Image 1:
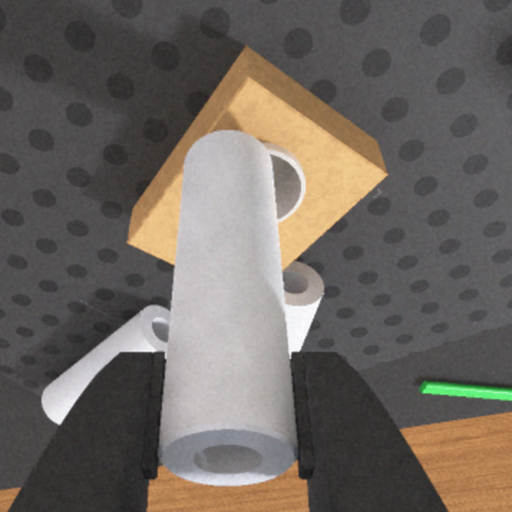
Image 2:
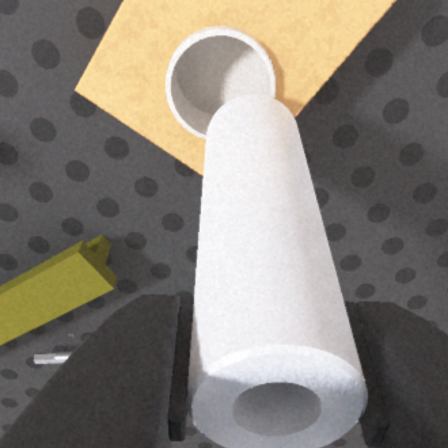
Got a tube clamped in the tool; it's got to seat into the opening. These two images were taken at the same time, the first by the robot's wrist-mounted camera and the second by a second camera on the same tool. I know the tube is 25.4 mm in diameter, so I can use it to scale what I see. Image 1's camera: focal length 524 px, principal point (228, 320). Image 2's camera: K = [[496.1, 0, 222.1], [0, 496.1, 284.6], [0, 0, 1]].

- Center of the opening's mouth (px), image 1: (257, 191)
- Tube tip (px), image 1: (228, 170)
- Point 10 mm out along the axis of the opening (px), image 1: (258, 211)
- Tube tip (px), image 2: (252, 140)
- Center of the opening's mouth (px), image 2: (220, 89)
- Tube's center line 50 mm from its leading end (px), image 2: (262, 248)
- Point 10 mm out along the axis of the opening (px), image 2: (220, 103)
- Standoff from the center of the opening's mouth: 6 mm
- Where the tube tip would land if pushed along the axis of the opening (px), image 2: (251, 132)
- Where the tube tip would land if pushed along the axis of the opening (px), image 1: (228, 158)

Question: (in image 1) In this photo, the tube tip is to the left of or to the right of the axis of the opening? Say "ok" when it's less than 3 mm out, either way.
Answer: Left

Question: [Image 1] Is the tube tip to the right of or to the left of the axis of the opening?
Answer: Left

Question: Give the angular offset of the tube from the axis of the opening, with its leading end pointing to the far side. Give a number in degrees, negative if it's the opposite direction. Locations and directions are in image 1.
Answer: 0

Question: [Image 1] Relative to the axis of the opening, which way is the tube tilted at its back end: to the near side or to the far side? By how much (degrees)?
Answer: 0 degrees

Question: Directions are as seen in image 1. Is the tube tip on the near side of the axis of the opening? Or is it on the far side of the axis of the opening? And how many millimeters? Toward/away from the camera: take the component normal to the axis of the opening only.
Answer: Near side, 12 mm

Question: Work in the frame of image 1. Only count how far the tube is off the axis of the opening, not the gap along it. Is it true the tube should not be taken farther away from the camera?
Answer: No
